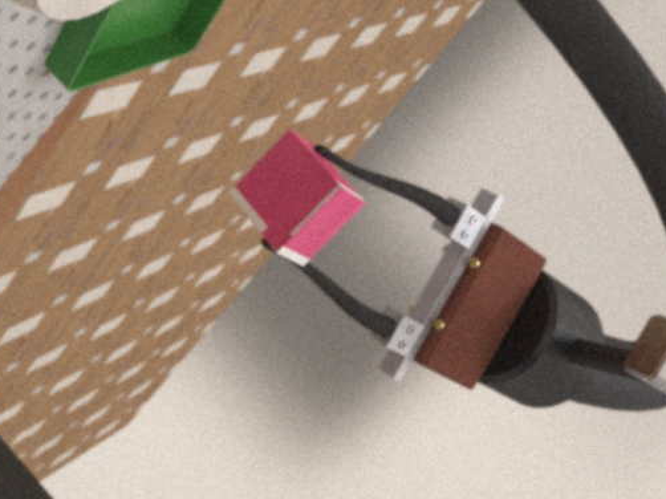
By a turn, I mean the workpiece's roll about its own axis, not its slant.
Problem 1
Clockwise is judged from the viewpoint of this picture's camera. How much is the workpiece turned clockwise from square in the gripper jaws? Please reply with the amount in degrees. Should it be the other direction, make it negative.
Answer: 18

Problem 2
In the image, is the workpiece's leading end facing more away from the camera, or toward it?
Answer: toward

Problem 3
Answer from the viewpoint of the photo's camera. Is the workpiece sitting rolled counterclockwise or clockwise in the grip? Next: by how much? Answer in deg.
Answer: clockwise, 18°

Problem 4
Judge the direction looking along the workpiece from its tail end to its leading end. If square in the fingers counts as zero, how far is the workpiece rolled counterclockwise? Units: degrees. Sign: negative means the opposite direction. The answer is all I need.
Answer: 18
